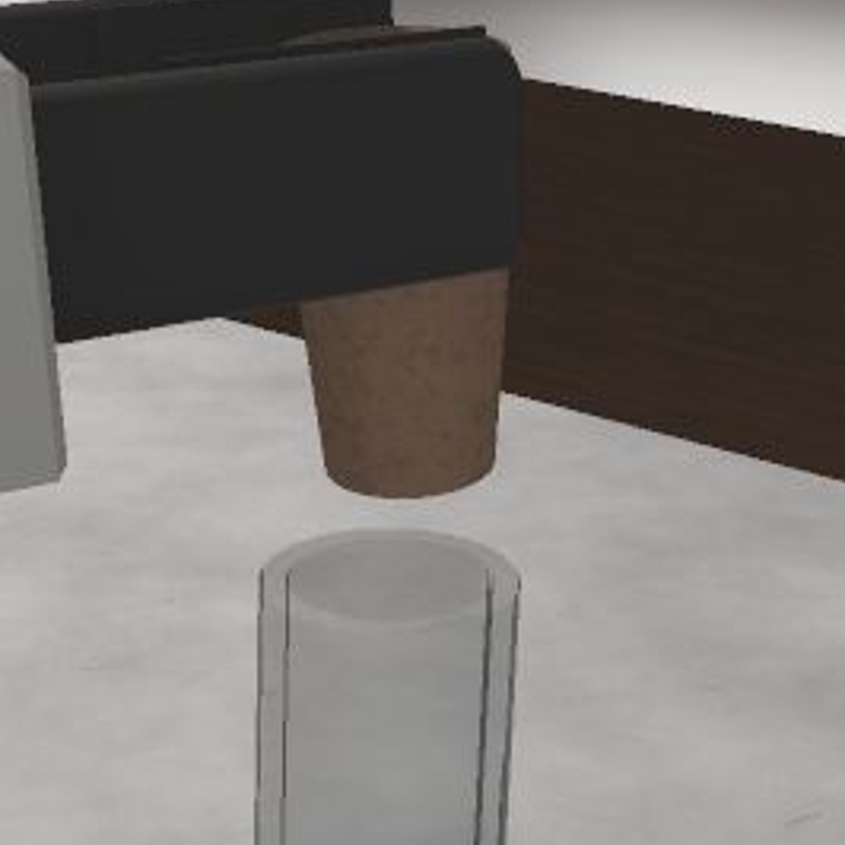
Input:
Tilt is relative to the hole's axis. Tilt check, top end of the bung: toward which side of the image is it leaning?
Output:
Left

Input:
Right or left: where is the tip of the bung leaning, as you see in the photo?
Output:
right

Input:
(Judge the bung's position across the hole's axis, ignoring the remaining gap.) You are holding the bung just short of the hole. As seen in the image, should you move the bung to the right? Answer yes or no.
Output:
No

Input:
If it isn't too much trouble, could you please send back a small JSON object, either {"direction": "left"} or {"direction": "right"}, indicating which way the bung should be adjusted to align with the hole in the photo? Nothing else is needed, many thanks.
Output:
{"direction": "left"}

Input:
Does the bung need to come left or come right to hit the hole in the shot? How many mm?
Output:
Left, 1.6 mm

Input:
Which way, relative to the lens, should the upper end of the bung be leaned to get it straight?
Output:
Away from the lens

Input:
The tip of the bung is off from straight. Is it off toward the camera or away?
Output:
away

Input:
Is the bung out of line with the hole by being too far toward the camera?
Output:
Yes

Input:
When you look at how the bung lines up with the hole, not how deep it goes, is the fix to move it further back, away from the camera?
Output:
Yes

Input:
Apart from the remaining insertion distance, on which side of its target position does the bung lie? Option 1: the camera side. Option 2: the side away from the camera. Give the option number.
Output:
1
